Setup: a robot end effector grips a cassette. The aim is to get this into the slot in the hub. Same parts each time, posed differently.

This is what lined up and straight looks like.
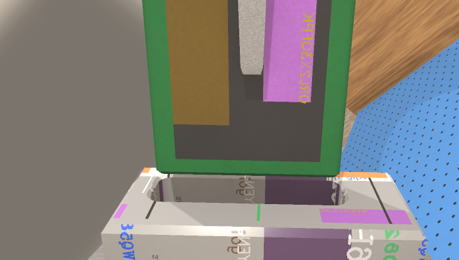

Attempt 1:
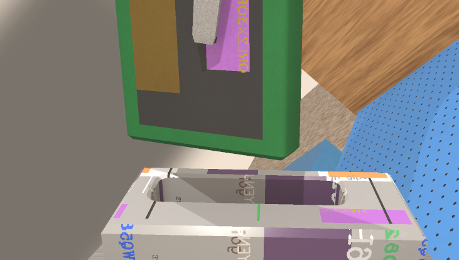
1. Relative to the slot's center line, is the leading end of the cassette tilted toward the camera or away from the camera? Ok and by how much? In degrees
toward, 6°

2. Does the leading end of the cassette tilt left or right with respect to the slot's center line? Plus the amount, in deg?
right, 1°

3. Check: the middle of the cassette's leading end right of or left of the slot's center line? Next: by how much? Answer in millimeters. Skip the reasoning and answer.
left, 10.6 mm

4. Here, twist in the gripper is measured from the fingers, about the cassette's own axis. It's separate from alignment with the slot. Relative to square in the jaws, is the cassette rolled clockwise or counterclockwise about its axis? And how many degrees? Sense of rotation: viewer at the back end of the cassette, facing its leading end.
clockwise, 25°

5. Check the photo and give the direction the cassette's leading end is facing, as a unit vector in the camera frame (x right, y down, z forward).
[0.00, 0.96, 0.29]

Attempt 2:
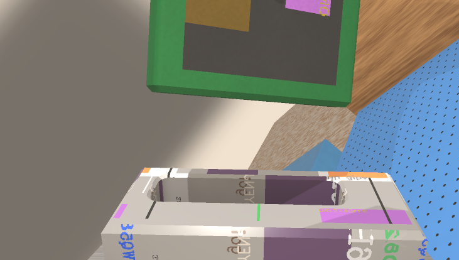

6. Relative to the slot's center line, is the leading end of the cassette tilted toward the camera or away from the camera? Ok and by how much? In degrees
toward, 17°

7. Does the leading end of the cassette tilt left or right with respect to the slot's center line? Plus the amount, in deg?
left, 4°

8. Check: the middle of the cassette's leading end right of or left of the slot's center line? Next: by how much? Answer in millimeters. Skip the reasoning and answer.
right, 1.2 mm

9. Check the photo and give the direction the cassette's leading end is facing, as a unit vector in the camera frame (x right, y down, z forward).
[-0.07, 0.99, 0.09]
